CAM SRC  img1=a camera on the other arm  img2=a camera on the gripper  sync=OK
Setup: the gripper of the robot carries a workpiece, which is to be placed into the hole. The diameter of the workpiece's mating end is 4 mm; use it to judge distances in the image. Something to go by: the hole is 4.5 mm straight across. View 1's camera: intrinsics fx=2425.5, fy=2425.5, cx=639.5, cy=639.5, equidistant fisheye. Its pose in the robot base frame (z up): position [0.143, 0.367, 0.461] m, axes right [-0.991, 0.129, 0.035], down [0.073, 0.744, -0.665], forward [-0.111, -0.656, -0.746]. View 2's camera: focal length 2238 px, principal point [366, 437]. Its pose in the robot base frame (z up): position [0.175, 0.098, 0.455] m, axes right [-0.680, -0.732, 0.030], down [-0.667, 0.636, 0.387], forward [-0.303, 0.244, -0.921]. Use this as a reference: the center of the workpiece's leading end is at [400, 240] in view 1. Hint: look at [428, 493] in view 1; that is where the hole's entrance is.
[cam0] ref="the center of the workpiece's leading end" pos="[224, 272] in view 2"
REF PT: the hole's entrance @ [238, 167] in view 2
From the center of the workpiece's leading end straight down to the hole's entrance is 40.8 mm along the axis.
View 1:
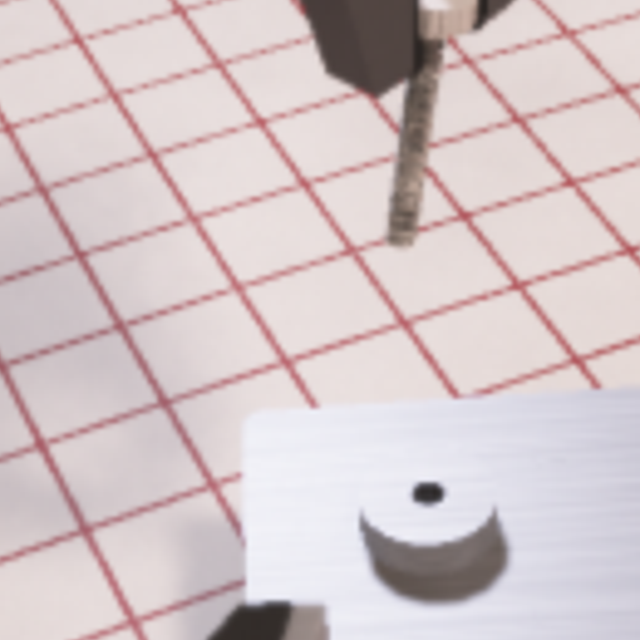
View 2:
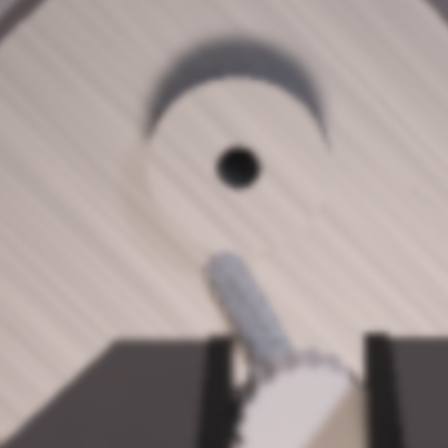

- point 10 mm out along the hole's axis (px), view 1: [426, 437]
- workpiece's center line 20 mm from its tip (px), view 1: [421, 91]
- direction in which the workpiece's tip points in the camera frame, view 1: [-0.17, 0.76, 0.63]
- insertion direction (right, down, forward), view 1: [-0.03, 0.66, 0.75]
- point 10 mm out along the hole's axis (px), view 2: [236, 196]
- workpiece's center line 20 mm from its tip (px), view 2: [271, 362]
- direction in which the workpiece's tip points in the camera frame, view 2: [-0.23, -0.40, 0.89]
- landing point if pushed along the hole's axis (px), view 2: [236, 141]
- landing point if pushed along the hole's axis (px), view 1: [411, 485]
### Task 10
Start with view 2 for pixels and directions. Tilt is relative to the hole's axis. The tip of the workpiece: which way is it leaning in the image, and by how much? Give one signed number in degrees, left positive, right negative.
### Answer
12°
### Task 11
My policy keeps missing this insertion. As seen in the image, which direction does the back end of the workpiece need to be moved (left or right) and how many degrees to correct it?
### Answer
Left, 12 degrees
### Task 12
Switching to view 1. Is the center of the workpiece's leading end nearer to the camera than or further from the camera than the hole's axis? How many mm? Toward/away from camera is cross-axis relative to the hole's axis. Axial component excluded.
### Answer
further, 2 mm
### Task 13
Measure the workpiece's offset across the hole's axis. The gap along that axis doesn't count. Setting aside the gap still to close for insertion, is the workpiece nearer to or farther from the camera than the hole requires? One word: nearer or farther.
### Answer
farther
